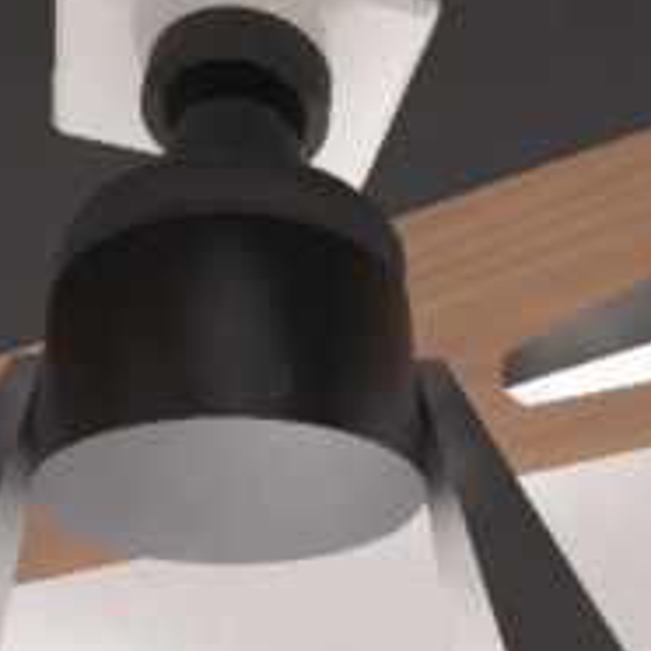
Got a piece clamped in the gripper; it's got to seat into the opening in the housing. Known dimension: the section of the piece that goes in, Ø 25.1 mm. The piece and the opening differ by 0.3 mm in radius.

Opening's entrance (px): [234, 117]
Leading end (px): [231, 142]
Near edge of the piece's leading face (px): [238, 98]
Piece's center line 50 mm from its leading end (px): [229, 389]
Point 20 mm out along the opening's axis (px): [220, 204]
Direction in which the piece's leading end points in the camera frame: [-0.01, -0.90, 0.43]
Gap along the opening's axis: 0.4 cm
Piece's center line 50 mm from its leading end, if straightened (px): [192, 382]
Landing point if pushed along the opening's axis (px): [234, 125]
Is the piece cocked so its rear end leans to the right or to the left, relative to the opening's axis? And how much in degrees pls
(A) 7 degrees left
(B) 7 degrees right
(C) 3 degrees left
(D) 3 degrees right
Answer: B
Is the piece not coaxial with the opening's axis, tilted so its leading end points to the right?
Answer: No
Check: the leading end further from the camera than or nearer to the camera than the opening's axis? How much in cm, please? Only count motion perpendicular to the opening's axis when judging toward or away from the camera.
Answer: Further, 0.2 cm
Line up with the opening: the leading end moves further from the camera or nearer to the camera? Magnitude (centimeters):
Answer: Nearer, 0.2 cm
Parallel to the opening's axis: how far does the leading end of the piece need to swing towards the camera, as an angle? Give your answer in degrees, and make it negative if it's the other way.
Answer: -1
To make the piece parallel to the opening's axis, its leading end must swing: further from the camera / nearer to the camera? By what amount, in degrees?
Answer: Further, 1 degree
